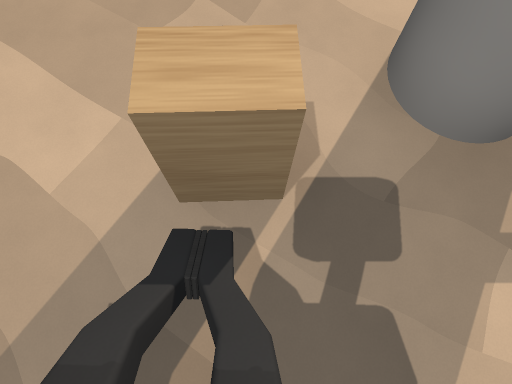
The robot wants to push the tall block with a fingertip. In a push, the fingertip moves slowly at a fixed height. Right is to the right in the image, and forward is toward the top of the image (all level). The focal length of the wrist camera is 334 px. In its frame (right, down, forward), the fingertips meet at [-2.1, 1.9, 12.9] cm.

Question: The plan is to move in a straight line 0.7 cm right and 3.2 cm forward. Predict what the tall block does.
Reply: It slides along with almost no turn.

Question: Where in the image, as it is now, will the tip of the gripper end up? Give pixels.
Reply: [225, 164]

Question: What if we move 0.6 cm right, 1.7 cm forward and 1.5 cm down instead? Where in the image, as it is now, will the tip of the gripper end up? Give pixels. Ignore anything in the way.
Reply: [221, 210]
